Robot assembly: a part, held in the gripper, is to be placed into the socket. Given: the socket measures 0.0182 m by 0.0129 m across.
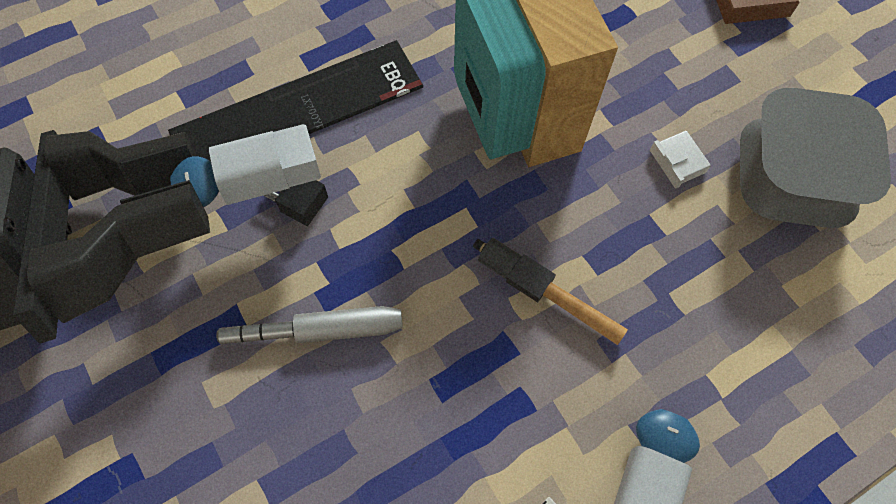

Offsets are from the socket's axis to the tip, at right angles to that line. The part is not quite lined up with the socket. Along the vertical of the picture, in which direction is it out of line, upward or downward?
Downward
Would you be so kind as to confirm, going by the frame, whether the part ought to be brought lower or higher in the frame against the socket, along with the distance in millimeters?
Higher, 5.8 mm
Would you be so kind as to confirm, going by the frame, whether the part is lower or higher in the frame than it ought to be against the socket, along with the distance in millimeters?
Lower, 5.8 mm
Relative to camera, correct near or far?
Far
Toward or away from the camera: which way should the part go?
Away from the camera
